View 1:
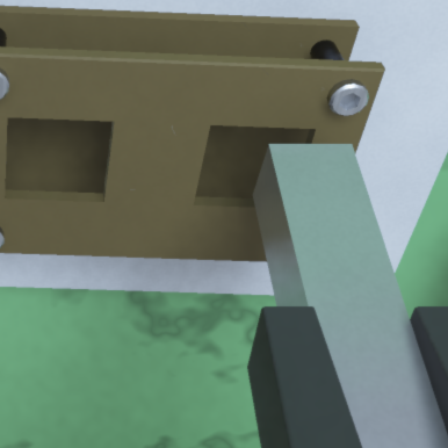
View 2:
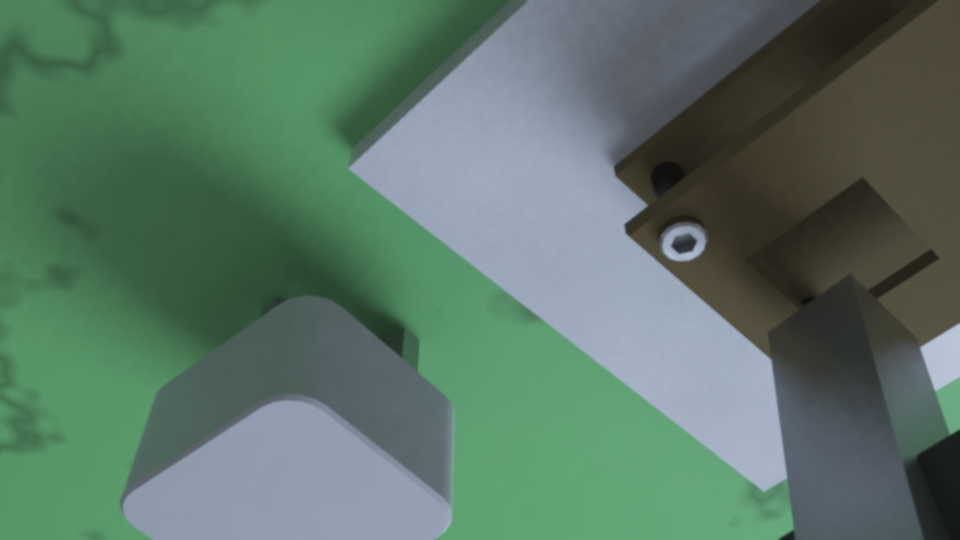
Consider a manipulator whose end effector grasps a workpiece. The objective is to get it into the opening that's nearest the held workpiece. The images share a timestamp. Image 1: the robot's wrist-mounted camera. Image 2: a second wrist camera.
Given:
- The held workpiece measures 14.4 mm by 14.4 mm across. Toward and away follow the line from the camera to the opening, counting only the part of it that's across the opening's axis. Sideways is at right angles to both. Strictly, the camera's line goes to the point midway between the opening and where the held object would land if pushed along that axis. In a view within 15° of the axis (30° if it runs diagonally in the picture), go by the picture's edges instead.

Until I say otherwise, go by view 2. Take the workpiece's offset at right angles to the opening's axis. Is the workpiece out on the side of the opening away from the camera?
Yes
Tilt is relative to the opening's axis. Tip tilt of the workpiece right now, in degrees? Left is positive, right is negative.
-4°
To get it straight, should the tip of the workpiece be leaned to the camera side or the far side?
Lean it 11° to the camera side.
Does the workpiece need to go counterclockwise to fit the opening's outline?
No
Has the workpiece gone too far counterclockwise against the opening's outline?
Yes
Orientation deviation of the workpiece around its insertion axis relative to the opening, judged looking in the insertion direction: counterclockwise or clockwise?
counterclockwise
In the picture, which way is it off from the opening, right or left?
left
